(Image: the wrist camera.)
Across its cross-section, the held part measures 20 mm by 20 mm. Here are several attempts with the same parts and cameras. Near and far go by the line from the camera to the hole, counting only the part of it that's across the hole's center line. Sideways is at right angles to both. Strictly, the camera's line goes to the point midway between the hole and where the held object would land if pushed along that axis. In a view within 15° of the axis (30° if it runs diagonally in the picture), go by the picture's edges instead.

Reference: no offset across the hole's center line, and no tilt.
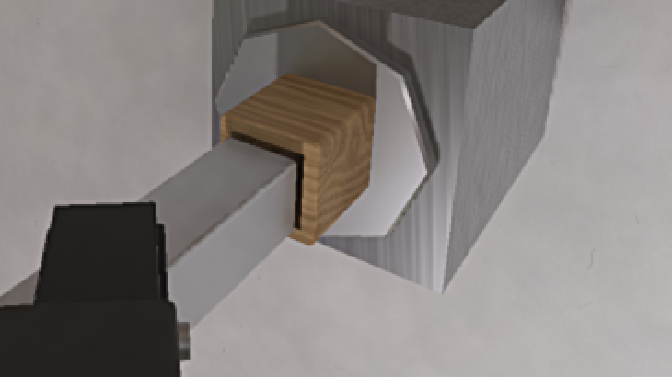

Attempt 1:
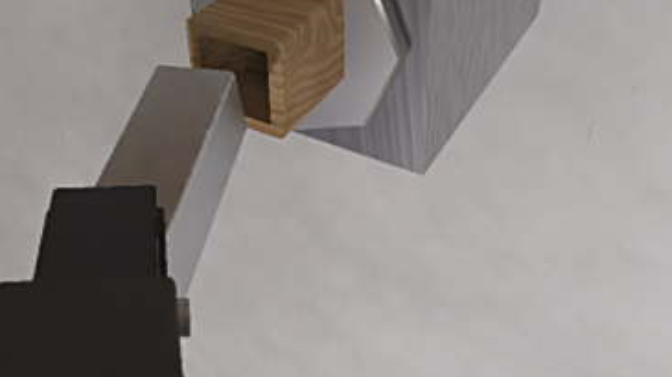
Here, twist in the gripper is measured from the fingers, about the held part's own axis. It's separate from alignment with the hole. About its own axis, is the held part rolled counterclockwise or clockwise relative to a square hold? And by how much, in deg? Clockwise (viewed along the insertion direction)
4 degrees counterclockwise

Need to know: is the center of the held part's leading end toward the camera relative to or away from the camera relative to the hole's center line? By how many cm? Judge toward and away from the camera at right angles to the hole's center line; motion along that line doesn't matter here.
0.15 cm away

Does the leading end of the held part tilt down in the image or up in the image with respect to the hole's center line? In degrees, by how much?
21 degrees up

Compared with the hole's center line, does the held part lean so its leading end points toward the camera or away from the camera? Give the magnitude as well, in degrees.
2 degrees away

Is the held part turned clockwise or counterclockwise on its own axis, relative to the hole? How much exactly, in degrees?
0 degrees

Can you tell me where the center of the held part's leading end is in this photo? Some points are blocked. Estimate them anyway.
(201, 98)

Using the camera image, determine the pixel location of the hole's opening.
(233, 78)

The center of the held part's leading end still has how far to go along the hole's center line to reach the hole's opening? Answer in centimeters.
1.08 cm

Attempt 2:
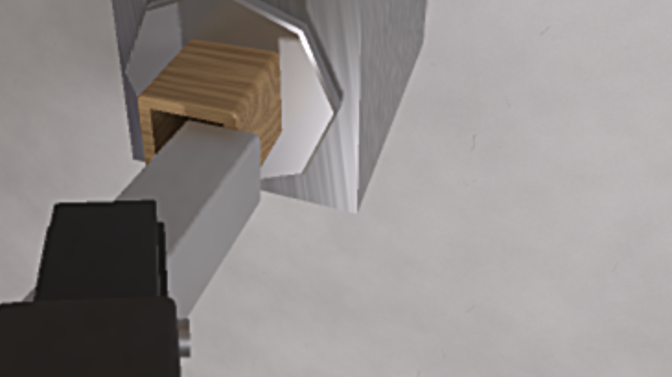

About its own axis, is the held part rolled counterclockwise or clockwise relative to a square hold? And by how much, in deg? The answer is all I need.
1 degree counterclockwise

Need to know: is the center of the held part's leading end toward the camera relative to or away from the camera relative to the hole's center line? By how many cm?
0.57 cm toward

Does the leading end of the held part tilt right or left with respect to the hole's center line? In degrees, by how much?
3 degrees right

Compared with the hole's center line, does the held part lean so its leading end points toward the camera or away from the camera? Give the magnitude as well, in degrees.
5 degrees away

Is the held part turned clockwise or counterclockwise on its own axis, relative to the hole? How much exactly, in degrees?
0 degrees

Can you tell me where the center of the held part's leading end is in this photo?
(222, 162)

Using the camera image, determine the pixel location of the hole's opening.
(189, 149)

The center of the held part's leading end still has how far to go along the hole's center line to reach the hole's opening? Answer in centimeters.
0.25 cm

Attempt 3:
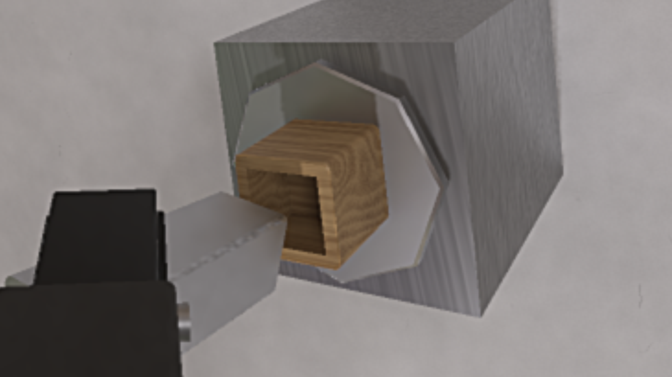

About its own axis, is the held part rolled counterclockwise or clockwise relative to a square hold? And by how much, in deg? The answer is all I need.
0 degrees

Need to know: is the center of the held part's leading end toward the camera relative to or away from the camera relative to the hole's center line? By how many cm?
0.61 cm away

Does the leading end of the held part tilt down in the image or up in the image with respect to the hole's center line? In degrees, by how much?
6 degrees down

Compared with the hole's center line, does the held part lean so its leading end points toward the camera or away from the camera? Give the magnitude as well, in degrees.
10 degrees away

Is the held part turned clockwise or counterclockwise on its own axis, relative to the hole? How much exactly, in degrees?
13 degrees clockwise

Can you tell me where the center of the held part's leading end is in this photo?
(245, 241)

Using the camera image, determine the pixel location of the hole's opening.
(285, 210)

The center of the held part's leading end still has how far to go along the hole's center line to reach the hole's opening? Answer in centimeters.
1.21 cm

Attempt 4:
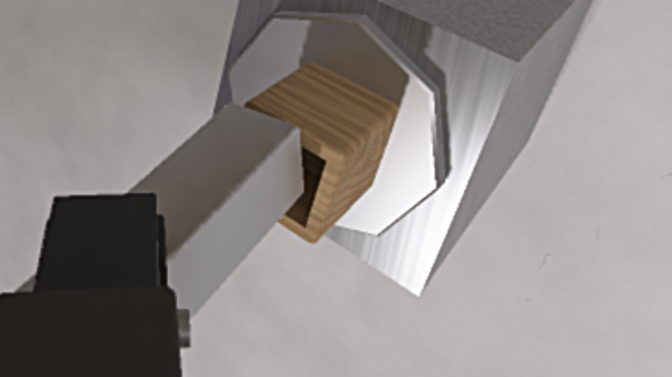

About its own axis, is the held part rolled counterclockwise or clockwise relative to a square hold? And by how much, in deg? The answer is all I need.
0 degrees

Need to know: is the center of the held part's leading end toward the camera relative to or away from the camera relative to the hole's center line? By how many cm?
0.60 cm toward

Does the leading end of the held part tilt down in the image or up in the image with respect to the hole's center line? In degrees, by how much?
6 degrees up

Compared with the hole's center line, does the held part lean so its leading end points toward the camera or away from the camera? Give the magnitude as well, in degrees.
10 degrees toward

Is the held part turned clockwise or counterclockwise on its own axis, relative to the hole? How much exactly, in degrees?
13 degrees counterclockwise

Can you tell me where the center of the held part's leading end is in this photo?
(265, 147)

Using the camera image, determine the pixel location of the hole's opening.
(279, 172)

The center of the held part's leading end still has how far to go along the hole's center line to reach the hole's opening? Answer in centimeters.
0.51 cm
